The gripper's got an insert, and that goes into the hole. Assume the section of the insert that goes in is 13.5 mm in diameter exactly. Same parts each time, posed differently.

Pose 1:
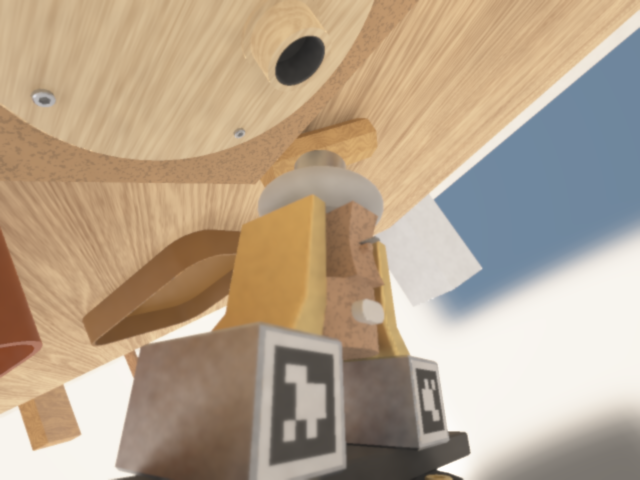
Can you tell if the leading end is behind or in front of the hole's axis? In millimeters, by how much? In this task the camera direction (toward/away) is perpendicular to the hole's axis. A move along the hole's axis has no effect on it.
3 mm behind
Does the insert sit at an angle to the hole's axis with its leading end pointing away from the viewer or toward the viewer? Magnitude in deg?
22° away
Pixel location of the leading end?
[320, 166]
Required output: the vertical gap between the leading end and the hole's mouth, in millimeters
26

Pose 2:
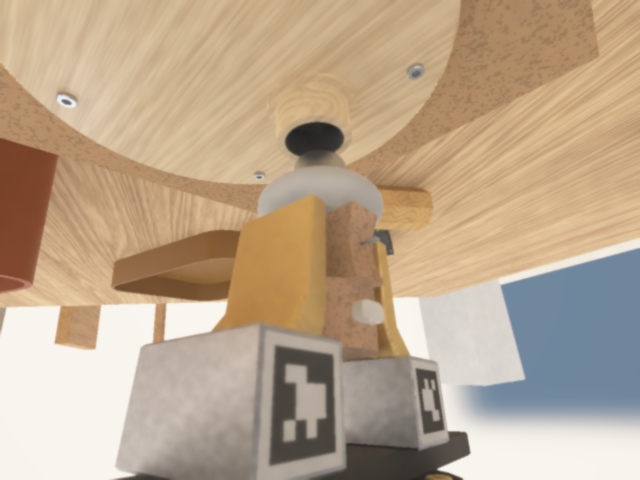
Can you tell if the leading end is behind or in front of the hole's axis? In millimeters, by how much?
4 mm behind
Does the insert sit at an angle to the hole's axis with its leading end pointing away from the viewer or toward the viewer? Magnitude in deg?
7° away
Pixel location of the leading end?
[320, 166]
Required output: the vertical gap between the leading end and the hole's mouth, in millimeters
5

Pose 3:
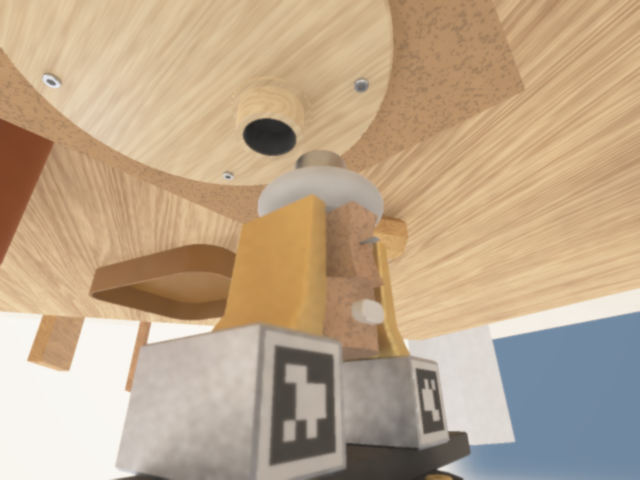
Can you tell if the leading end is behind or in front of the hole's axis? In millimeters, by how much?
4 mm in front
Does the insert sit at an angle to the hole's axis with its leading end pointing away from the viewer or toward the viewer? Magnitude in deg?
0°
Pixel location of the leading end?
[320, 166]
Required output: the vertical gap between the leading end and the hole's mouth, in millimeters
12

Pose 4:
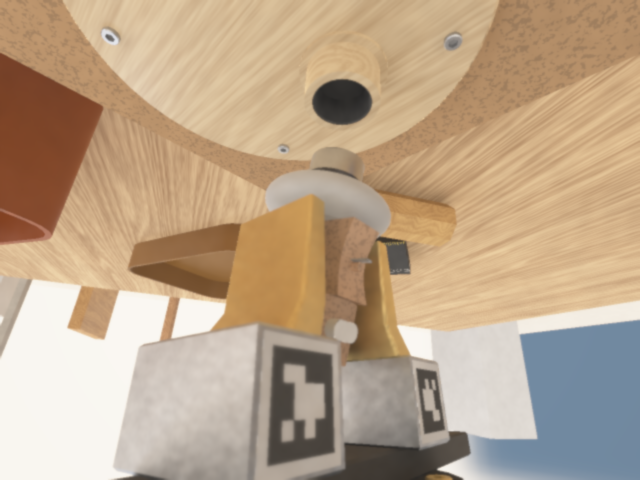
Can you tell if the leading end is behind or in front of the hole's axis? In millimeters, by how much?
6 mm behind
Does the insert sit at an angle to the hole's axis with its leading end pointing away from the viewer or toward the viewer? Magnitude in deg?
6° toward
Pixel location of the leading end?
[338, 161]
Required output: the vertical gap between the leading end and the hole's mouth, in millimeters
13

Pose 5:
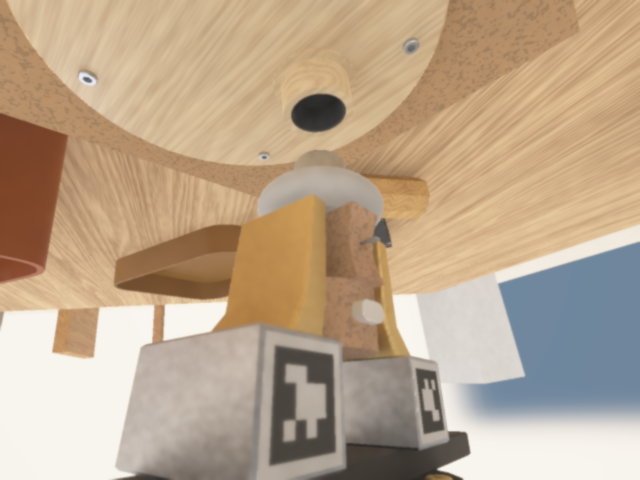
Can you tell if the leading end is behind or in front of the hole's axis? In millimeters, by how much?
1 mm behind
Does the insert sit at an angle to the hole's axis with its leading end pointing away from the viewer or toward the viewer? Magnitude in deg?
6° away
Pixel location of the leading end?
[320, 166]
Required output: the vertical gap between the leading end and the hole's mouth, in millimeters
15

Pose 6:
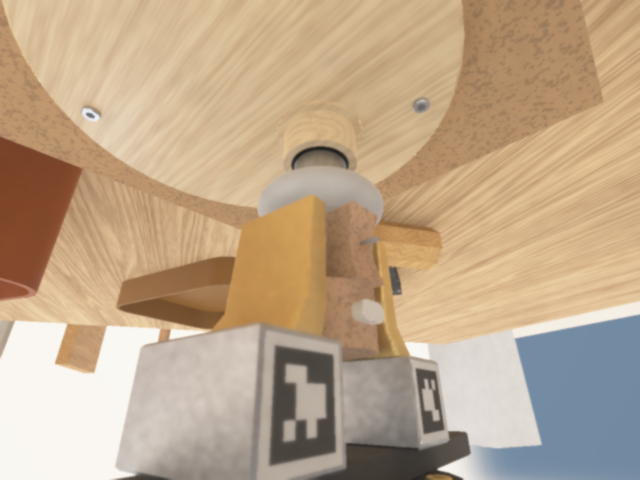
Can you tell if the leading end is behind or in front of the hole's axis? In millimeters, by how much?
0 mm
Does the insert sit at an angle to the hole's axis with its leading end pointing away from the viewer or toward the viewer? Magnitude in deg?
0°
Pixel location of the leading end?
[320, 166]
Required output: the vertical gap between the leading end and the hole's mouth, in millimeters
0

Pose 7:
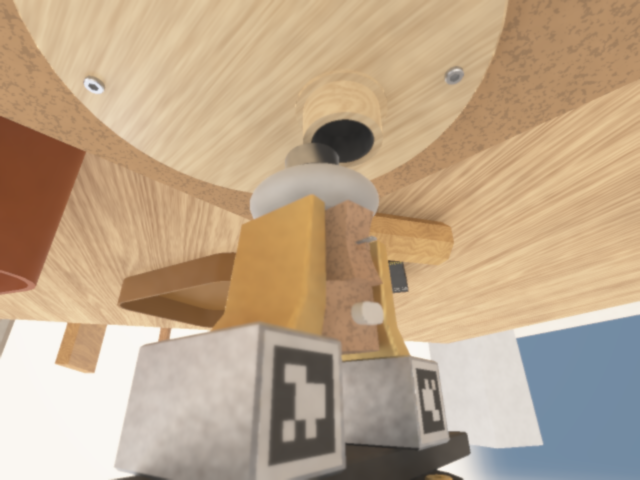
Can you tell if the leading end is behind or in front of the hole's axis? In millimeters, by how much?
5 mm behind
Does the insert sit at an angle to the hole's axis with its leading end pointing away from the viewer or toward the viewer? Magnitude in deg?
5° toward
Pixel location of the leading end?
[311, 158]
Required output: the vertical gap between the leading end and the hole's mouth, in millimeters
1

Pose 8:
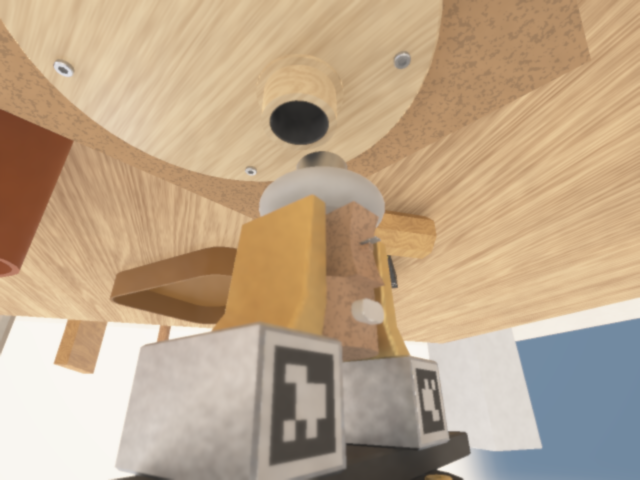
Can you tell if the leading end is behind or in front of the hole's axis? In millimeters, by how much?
7 mm behind
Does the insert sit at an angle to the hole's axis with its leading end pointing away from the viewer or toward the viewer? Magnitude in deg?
1° away
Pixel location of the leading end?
[321, 167]
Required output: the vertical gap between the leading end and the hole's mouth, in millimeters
8
